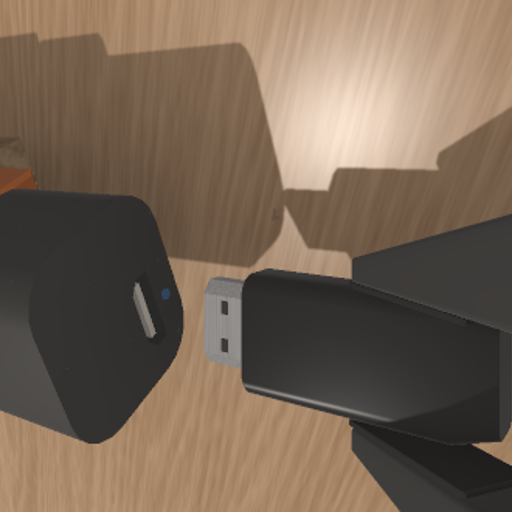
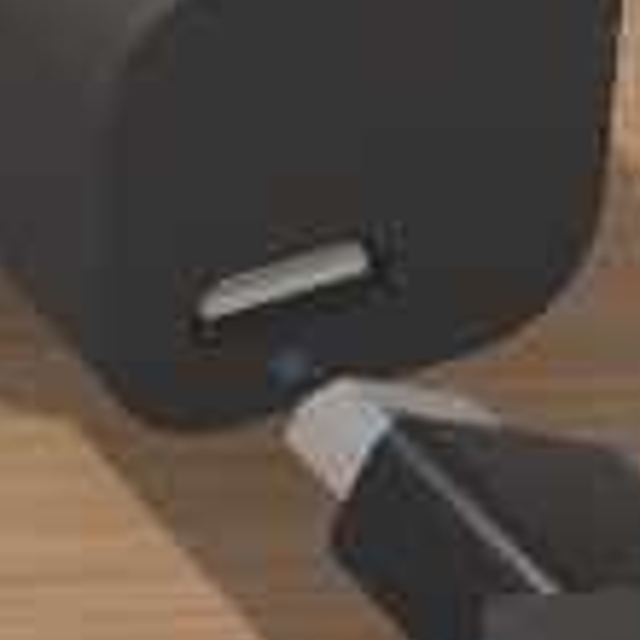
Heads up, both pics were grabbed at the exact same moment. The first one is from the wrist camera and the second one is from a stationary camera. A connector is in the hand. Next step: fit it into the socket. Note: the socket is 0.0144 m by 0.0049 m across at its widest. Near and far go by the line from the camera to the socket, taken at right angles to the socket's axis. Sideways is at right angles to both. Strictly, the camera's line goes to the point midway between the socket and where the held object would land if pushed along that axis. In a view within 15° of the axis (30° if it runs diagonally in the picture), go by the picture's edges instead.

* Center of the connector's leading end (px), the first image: x=210, y=319
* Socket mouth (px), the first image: x=148, y=311
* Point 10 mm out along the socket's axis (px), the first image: x=194, y=320
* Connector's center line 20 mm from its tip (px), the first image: x=319, y=340
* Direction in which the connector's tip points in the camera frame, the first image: [-0.80, 0.00, 0.60]
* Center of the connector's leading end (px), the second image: x=389, y=417
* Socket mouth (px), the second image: x=292, y=292
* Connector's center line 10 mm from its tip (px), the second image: x=480, y=508
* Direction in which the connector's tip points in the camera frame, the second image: [-0.43, -0.52, 0.74]
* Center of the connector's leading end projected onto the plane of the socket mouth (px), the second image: x=285, y=313
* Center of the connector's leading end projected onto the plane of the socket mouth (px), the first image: x=153, y=308

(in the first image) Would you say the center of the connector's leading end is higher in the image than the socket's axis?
Yes

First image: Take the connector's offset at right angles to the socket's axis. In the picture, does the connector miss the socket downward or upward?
It misses upward in the picture.

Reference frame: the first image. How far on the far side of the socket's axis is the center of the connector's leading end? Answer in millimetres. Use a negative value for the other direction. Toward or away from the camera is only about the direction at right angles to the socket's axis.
+1.3

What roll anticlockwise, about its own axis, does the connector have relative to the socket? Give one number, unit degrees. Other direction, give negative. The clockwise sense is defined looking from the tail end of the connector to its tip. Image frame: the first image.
-26.3

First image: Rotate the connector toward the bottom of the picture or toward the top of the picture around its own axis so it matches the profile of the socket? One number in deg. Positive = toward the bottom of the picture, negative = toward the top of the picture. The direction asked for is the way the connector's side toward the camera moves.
+26.3

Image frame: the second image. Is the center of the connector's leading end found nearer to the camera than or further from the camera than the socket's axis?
Further

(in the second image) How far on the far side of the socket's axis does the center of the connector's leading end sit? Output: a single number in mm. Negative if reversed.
+0.9
